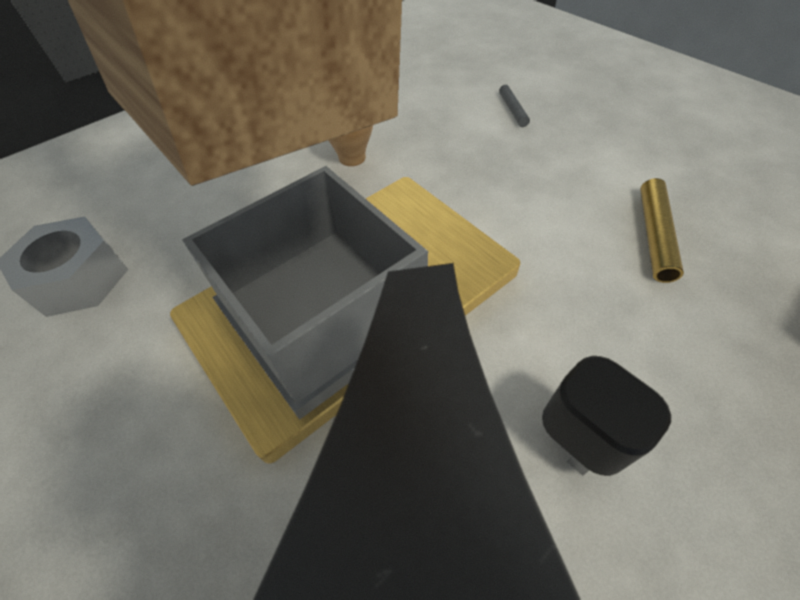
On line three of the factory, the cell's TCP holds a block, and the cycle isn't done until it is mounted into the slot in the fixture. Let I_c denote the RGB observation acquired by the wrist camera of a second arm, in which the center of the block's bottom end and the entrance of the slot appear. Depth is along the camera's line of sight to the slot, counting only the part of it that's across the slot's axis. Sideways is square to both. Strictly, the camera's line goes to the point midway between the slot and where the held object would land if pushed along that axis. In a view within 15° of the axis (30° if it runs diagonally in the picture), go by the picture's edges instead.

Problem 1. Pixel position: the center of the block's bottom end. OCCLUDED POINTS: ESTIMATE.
x=252, y=106
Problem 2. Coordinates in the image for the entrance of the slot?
x=301, y=244
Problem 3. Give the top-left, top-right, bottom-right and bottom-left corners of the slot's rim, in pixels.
x=191, y=239, x=323, y=170, x=416, y=249, x=271, y=345
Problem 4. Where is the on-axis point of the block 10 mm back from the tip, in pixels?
x=242, y=61
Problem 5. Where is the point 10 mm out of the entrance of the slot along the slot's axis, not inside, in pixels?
x=294, y=222
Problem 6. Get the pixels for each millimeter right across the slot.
3.0
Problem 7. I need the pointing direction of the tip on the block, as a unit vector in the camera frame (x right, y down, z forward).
[-0.04, 0.67, 0.74]
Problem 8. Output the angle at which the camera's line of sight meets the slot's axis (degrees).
45
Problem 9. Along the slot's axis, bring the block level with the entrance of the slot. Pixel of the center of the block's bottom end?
x=297, y=243
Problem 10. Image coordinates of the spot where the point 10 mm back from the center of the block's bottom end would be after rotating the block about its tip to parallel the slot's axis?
x=238, y=63
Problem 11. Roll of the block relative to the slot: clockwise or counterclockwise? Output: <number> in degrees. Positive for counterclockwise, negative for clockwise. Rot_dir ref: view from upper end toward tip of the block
0
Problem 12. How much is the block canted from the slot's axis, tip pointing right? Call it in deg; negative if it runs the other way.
-6
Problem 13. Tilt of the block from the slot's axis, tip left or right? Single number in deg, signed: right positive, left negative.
-6
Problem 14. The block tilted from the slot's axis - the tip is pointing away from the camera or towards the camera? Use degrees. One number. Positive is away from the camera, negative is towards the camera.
-5
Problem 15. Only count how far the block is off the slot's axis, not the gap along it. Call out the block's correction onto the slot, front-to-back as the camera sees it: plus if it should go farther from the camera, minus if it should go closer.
-1 mm
